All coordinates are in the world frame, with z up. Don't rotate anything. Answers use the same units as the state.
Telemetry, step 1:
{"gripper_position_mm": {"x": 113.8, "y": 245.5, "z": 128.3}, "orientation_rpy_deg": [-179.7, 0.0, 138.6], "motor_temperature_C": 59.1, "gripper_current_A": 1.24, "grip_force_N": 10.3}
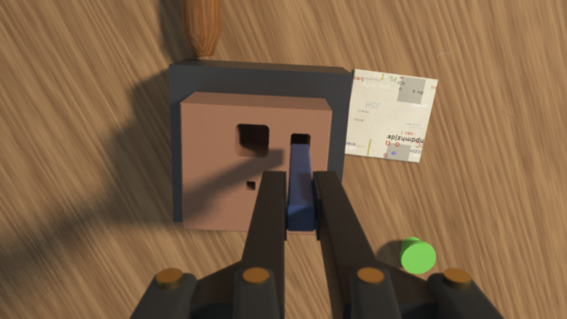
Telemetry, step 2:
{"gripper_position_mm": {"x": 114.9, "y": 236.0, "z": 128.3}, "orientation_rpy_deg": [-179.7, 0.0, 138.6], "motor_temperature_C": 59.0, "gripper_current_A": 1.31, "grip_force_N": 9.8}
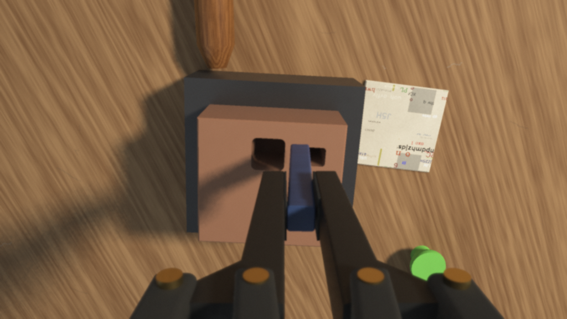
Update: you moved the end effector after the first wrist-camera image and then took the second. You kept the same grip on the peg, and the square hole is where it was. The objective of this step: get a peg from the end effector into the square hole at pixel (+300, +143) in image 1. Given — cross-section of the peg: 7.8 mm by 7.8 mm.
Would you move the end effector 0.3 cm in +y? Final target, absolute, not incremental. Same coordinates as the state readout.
{"x": 114.9, "y": 239.0, "z": 128.3}
